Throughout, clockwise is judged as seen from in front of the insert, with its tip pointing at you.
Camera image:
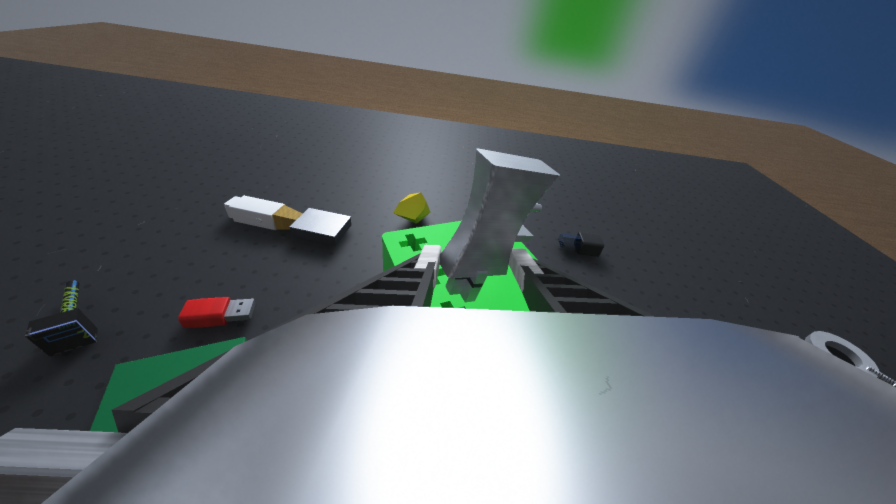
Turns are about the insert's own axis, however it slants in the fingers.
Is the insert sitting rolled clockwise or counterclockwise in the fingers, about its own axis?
clockwise

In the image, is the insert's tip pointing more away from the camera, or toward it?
away
